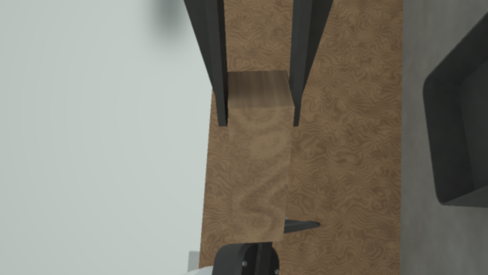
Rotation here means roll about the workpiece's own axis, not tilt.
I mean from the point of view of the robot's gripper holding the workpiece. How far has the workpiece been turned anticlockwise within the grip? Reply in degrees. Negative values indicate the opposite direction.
4
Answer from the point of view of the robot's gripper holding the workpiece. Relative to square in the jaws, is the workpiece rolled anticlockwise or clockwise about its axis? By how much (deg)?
Anticlockwise, 4 degrees
